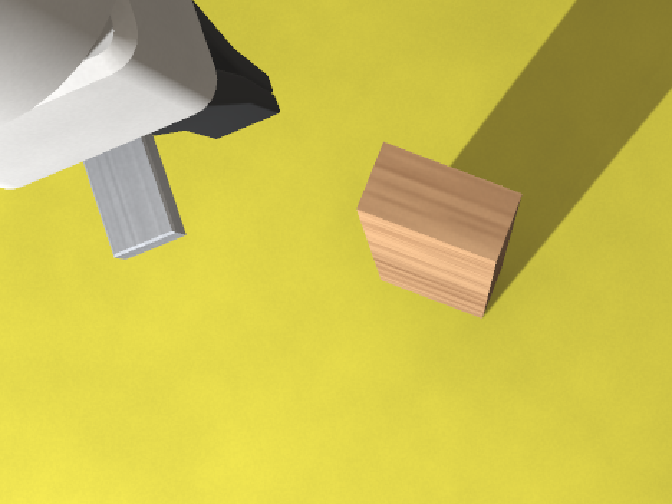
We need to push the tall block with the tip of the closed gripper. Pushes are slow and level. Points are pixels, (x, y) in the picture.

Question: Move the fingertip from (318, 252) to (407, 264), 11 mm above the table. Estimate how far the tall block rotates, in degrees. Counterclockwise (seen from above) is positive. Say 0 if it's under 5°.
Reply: 0
